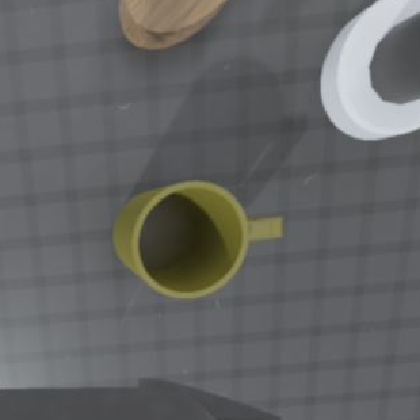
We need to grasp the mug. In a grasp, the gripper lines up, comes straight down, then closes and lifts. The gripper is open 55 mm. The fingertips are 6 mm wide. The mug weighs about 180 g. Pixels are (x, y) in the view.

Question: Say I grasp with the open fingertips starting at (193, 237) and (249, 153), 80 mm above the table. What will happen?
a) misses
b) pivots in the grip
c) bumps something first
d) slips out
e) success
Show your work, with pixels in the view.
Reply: Way in: clear.
The fingers overlap it by 8 mm from their tips.
Width at the pads: 4 mm
Once gripped, the pads press on it head-on.
Weight: about 180 g
Center of mass: (176, 235), 29 mm horizontally from the middle of where it's gripped
The pads can hold that.
Answer: e
